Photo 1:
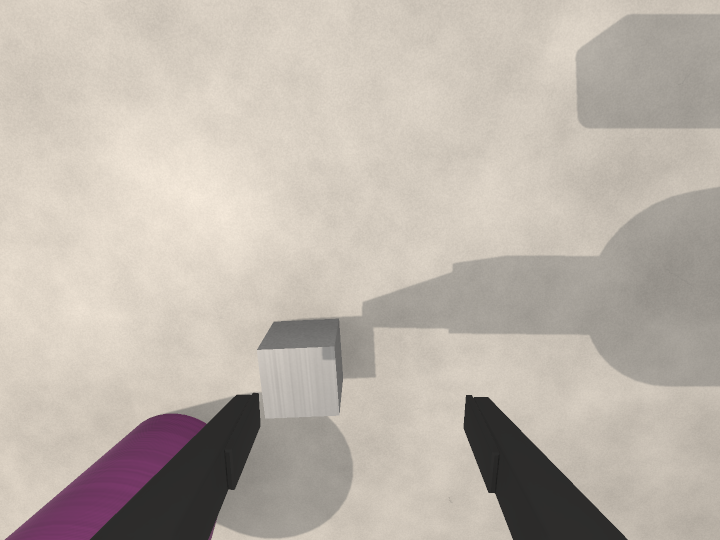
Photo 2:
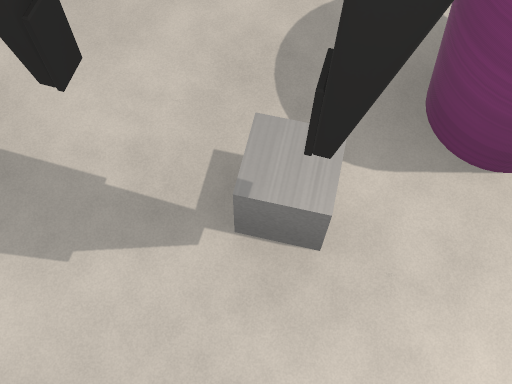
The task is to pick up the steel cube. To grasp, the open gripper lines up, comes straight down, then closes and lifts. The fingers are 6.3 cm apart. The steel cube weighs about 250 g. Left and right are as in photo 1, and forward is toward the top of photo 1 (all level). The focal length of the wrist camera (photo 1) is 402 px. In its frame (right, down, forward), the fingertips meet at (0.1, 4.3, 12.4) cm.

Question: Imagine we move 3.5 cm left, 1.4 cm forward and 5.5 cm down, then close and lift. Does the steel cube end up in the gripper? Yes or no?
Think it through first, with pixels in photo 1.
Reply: Open fingertips: (208, 306) and (353, 307)
Their height above the table: 1.8 cm
Way in: clear.
Between the pads: nothing. They close 0.6 cm to the side of it.
Answer: No
